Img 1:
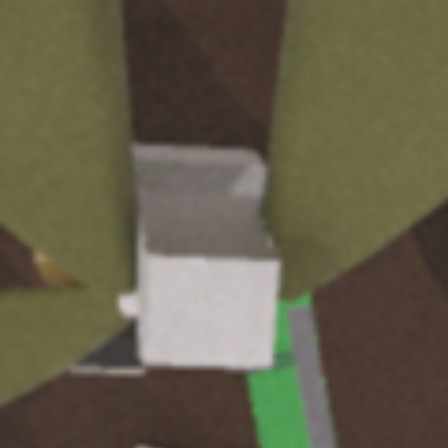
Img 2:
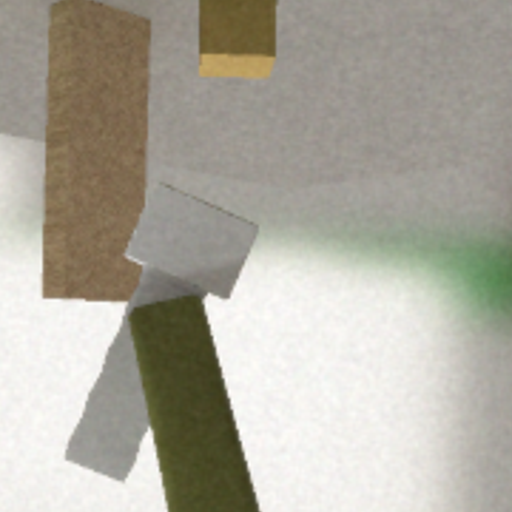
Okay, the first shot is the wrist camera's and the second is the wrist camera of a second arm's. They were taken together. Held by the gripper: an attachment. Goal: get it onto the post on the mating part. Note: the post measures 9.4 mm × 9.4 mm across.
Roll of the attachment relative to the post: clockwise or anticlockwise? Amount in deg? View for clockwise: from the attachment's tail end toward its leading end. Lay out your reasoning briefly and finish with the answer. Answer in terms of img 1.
Across its leading end, its midline runs from (119, 219) to (255, 225)
Matched to the post, that would run from (119, 221) to (255, 224)
So it's rolled about 1° clockwise
Answer: 1° clockwise
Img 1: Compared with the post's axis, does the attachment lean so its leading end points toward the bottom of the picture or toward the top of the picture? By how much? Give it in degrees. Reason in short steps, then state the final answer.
Leading end at (187, 222)
30 mm back along its center line: (203, 285)
If it were straight, that would be at (194, 143)
The difference has a component of 135.2 px toward the bottom of the picture
At about 11.62 px/mm, that's 135.2 / 11.62 = 11.6 mm
Its tail end leans asin(11.6 / 30) = 23° that way, so its leading end points toward the top of the picture
Answer: 23° up
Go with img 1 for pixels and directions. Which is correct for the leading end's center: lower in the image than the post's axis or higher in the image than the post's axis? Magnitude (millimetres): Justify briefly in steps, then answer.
Leading end at (187, 222), post at (71, 223)
Gap along the axis ≈ 16.4 mm
Pushed straight on, it lands at (185, 253)
Its miss has a component of 28.1 px toward the bottom of the picture
Scale that way ≈ 8.3 px/mm
Offset = 28.1 / 8.3 = 3.4 mm
Answer: 3.4 mm lower
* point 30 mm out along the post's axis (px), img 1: (48, 154)
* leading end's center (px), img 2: (206, 208)
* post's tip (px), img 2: (236, 66)
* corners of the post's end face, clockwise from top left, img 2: (200, 53), (276, 56), (268, 78), (198, 76)
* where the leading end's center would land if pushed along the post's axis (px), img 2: (207, 96)
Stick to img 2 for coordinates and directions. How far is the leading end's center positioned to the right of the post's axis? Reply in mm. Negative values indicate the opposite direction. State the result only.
-3.9
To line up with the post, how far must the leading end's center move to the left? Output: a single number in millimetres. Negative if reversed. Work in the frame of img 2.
-3.9
